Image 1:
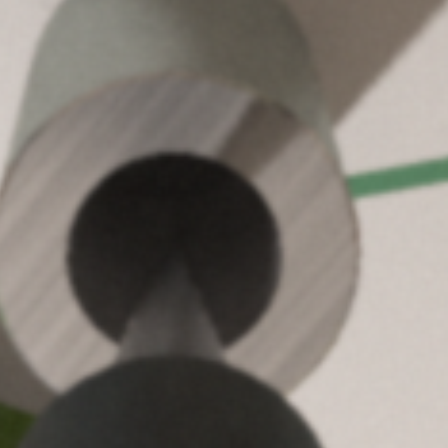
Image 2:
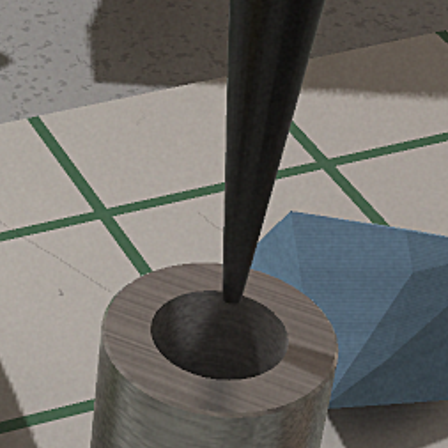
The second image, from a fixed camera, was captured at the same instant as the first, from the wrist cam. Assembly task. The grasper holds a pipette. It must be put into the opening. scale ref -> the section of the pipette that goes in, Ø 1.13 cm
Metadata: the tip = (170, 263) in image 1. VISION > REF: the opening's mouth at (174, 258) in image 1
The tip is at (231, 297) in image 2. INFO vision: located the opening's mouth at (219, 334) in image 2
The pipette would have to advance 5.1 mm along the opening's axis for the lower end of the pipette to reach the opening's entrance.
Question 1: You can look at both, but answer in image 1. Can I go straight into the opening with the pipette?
Yes. It's lined up and straight, so guide it straight in.
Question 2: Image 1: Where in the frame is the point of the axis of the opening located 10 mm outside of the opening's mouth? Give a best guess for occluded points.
(174, 295)
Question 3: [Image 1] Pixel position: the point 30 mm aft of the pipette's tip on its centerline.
(170, 393)
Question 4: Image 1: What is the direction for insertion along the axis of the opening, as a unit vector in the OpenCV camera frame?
[-0.02, -0.38, 0.92]
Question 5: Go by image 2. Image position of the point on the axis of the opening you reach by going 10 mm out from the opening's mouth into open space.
(228, 267)
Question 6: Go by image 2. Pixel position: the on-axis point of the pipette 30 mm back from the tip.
(264, 78)
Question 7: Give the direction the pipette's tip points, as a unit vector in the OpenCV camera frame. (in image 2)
[0.03, 0.78, 0.63]
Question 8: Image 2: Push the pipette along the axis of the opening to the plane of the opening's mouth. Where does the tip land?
(226, 331)
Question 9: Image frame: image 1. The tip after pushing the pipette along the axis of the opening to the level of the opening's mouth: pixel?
(170, 244)
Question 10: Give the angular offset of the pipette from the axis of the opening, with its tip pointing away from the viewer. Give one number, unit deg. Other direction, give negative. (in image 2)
0.0
